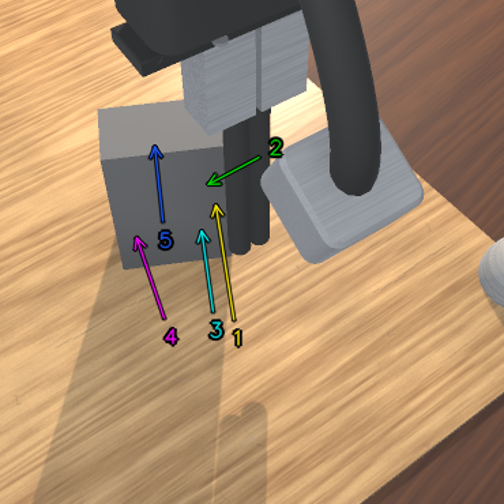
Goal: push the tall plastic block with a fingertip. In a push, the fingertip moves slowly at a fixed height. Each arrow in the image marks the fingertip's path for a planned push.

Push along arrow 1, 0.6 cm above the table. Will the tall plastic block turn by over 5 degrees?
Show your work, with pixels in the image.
The push goes from (234, 320) to (215, 205).
In the image, it goes mostly up.
The center of mass is at (168, 186). Projected to the push's height, it's at (174, 231).
The push's line passes right of the center of mass.
Pushing up, right of the center of mass, turns it counterclockwise.
Answer: Yes.
